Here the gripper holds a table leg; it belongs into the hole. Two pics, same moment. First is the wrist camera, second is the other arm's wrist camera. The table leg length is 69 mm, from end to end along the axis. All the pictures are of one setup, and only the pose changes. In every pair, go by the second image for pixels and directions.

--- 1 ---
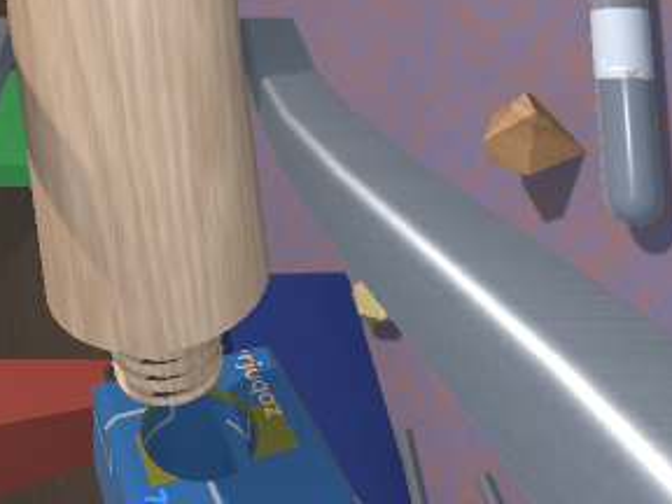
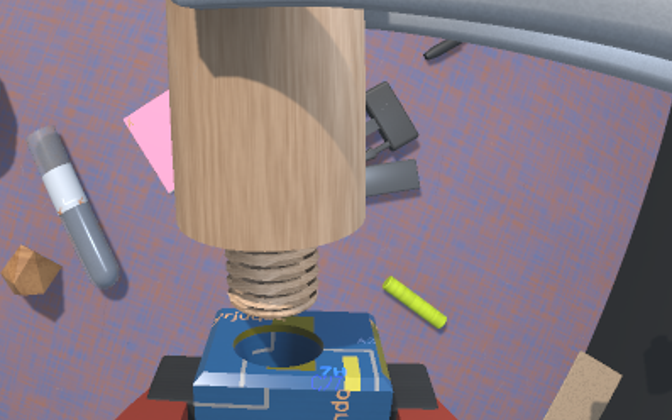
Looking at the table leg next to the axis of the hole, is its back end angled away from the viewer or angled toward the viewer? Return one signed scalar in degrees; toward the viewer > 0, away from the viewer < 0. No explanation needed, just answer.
6

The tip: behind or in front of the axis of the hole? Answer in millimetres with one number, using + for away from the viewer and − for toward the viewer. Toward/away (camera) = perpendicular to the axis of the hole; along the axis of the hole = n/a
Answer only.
-4

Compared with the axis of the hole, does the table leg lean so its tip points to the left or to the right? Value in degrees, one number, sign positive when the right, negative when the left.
2
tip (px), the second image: x=273, y=296
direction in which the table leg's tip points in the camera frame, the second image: [0.02, 0.87, 0.50]
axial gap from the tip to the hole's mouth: 12 mm

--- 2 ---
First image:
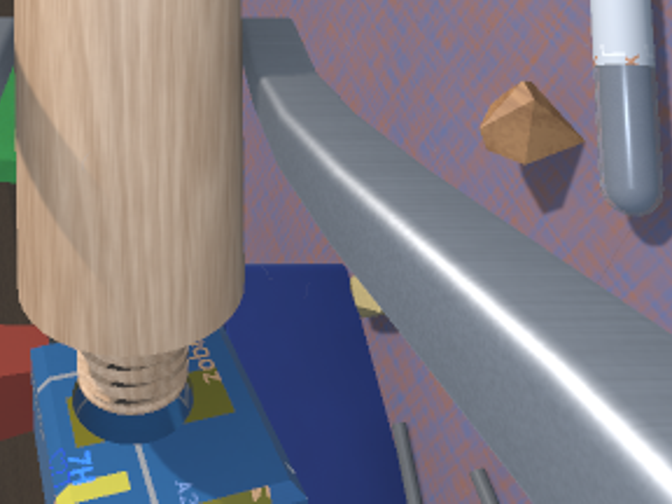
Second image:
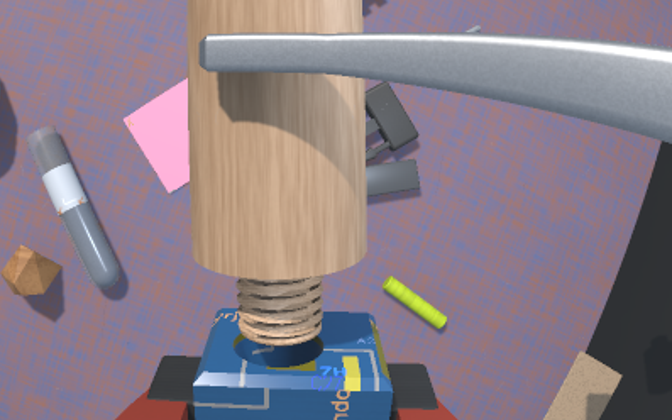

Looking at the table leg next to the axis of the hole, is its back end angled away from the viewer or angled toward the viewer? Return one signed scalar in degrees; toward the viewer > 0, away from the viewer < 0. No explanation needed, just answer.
0

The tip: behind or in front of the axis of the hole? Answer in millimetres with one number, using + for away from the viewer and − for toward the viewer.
0

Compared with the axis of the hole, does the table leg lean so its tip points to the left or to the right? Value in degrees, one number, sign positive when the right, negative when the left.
2
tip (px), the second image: x=280, y=327
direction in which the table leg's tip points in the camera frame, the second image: [0.02, 0.92, 0.40]
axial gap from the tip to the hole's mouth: 4 mm

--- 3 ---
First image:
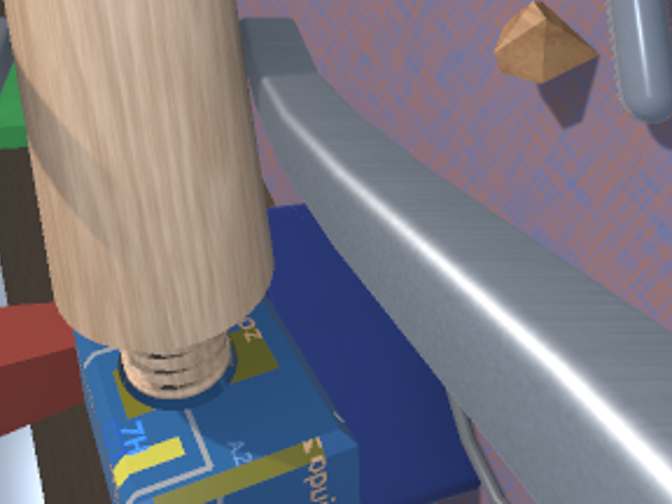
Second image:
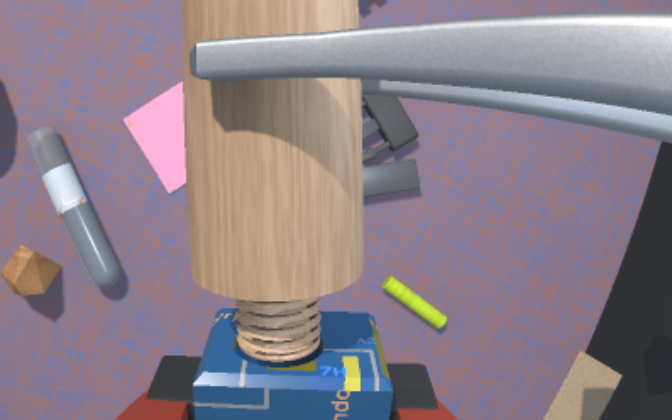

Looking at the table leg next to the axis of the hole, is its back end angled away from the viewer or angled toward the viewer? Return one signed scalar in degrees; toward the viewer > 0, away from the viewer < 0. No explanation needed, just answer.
1

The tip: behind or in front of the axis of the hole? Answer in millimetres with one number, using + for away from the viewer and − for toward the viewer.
0

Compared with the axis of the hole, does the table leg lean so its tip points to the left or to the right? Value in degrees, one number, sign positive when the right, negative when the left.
2
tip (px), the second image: x=279, y=342
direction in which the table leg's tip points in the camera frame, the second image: [0.02, 0.90, 0.43]
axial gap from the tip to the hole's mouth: 1 mm
